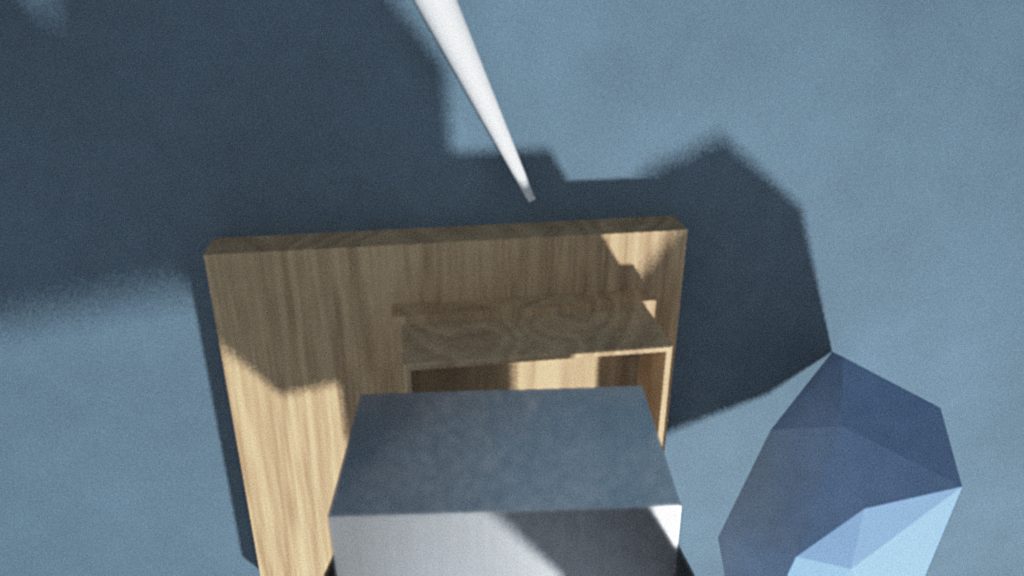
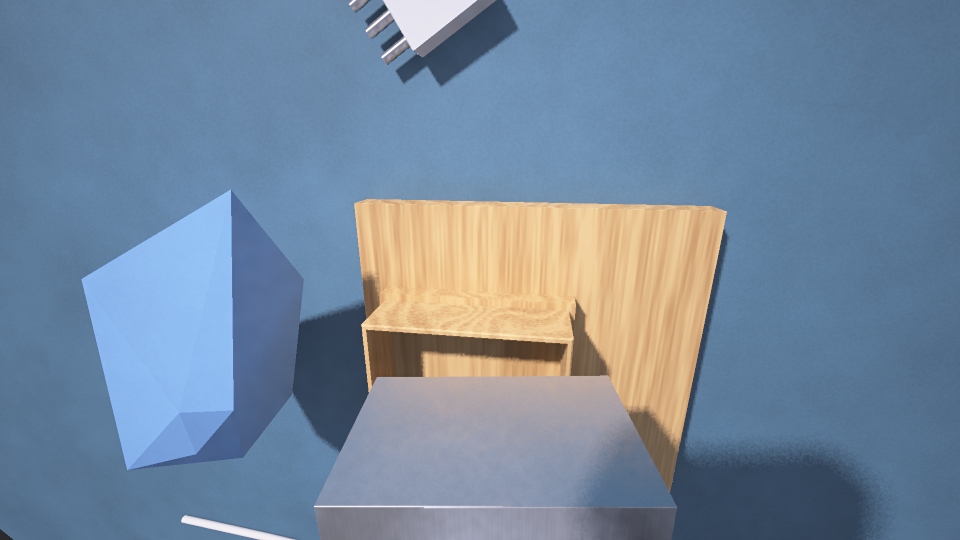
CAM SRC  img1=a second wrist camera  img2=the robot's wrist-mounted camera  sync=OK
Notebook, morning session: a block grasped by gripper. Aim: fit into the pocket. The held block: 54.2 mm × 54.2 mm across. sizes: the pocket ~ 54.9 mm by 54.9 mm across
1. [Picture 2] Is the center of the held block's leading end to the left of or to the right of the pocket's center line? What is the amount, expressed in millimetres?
10.0 mm right
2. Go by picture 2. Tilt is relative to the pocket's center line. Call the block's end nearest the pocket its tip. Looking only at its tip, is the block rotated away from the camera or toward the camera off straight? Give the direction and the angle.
Away from the camera, 2°
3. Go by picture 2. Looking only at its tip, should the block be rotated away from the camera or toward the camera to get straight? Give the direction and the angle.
Toward the camera, 2°
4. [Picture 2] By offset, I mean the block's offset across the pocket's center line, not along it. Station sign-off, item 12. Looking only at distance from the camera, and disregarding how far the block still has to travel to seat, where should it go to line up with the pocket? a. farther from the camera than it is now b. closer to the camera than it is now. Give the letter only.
b
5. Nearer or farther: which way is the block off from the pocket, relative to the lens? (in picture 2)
Farther
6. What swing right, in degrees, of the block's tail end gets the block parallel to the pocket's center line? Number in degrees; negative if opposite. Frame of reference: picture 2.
-7
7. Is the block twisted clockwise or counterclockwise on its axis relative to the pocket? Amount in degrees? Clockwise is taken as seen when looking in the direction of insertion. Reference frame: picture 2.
1° counterclockwise
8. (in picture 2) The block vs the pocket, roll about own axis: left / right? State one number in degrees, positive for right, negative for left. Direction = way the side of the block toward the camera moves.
-1
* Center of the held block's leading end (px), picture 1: [504, 500]
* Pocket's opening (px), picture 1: [539, 466]
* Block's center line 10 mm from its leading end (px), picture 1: [505, 534]
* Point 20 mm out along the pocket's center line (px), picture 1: [557, 527]
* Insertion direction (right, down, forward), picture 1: [-0.15, -0.42, 0.90]
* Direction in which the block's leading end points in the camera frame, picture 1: [-0.03, -0.43, 0.90]
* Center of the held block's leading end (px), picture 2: [492, 468]
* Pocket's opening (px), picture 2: [464, 421]
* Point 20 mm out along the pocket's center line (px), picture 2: [449, 477]
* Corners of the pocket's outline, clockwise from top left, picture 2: [365, 329], [568, 343], [555, 505], [381, 482]
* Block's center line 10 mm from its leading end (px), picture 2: [493, 502]
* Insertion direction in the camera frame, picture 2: [0.15, -0.31, 0.94]
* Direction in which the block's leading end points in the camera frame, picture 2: [0.02, -0.30, 0.95]
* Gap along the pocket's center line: 13.2 mm
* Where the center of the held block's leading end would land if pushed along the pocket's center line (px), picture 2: [497, 431]
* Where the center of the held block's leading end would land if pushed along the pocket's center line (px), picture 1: [496, 461]
